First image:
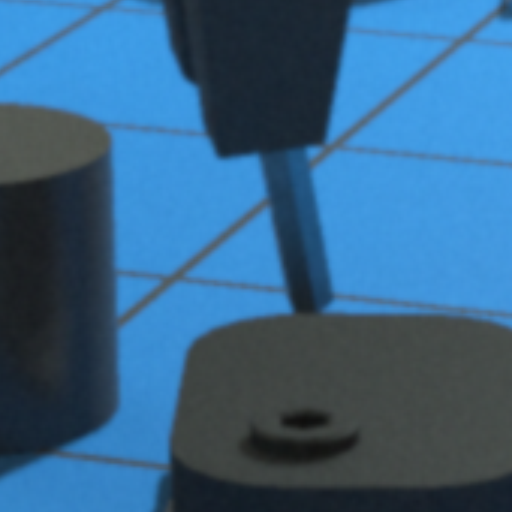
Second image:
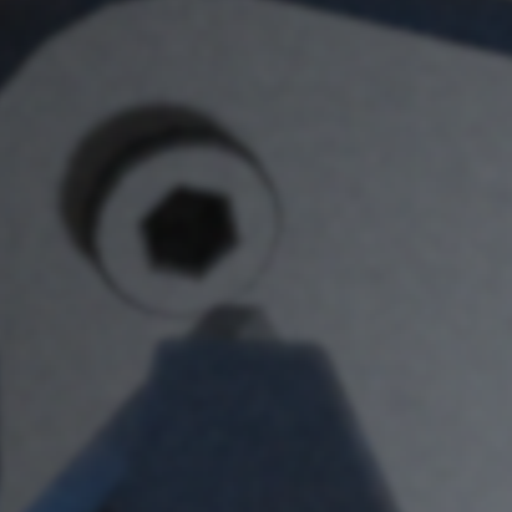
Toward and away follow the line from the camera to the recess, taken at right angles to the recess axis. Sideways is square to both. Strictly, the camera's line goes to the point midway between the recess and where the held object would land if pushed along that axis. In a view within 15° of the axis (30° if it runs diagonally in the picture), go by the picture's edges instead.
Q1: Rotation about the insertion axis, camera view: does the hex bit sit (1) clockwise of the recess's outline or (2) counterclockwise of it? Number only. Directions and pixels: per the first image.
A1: 2
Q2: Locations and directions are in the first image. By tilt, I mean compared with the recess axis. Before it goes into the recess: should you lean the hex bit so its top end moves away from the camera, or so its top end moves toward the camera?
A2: away
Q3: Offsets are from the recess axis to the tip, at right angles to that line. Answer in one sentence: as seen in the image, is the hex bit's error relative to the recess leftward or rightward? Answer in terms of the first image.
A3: Its error is rightward.
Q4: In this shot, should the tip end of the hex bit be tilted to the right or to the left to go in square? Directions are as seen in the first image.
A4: It should be tilted to the left.
